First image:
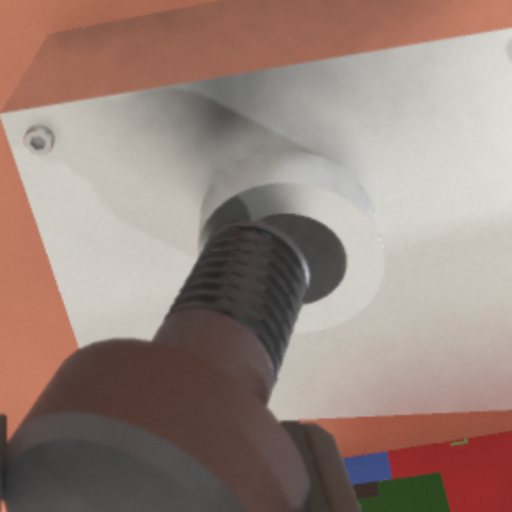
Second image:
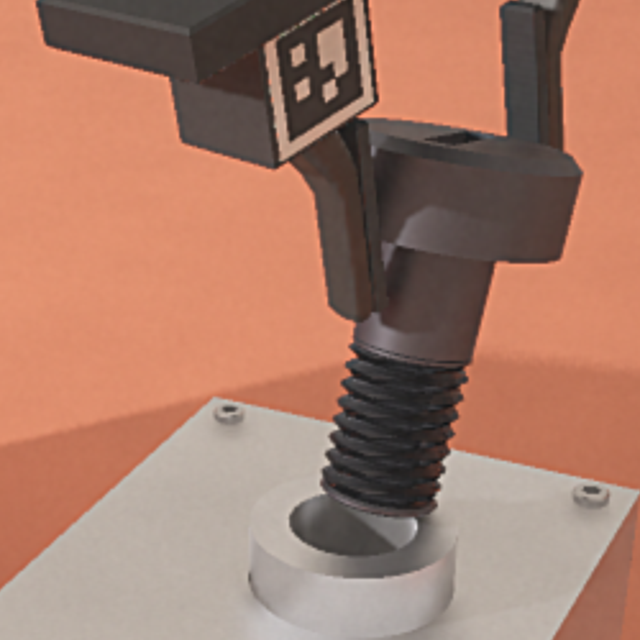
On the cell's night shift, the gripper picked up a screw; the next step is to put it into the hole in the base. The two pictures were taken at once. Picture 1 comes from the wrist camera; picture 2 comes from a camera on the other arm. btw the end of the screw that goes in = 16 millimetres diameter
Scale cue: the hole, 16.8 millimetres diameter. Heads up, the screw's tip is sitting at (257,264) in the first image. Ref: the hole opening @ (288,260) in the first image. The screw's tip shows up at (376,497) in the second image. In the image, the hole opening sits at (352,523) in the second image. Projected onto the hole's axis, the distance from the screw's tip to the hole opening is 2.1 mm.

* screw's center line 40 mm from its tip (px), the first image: (158,480)
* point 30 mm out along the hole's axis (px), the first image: (300,426)
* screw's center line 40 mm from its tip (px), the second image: (444,207)
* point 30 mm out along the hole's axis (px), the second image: (360,319)
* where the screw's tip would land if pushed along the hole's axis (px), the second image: (375,510)
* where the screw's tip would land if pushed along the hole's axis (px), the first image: (257,255)
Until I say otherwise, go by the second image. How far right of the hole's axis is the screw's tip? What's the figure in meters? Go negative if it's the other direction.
0.0030
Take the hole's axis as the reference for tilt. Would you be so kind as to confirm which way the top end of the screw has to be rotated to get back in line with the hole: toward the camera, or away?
Toward
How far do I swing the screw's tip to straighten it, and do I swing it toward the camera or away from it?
12°, away from the camera
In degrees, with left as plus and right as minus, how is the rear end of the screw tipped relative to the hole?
-10°
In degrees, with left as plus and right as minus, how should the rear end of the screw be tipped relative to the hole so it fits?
+10°
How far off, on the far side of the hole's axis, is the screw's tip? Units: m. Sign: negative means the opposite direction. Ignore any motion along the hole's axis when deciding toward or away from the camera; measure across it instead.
0.0035
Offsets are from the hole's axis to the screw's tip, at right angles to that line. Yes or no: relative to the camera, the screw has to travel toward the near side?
Yes
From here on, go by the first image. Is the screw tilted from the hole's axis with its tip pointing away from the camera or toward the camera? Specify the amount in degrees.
away, 3 deg
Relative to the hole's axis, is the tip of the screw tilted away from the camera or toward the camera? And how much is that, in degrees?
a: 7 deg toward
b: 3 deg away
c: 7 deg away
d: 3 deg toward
b
